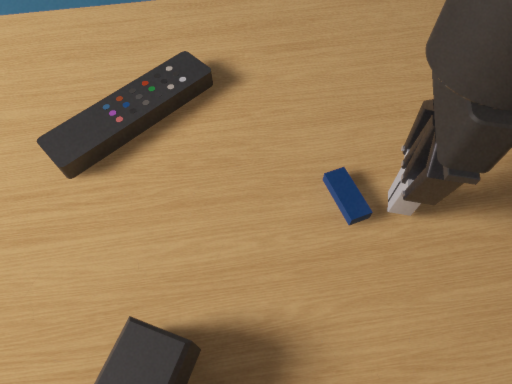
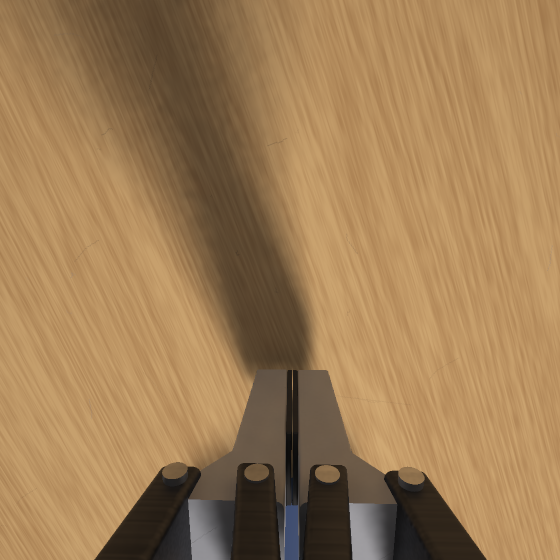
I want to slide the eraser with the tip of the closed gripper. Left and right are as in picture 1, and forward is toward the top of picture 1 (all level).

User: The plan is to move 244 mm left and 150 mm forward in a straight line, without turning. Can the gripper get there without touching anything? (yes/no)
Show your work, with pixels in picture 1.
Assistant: Path of the gripper's tip: (399, 203) to (150, 86)
Height above the table: 7 mm to 7 mm
After 24 mm, a finger hits the eraser at (363, 197).
Answer: no
